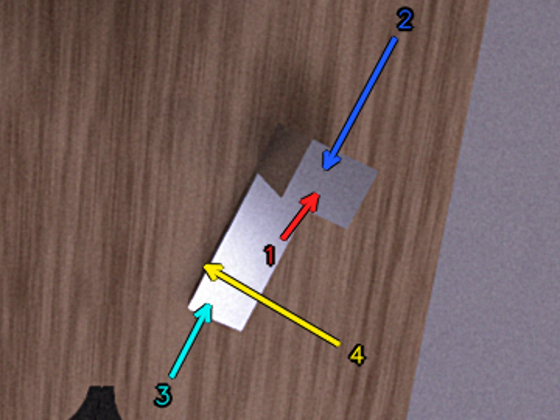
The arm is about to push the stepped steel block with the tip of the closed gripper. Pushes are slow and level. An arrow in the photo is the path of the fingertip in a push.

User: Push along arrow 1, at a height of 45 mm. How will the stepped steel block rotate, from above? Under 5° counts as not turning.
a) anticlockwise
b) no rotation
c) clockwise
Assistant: b
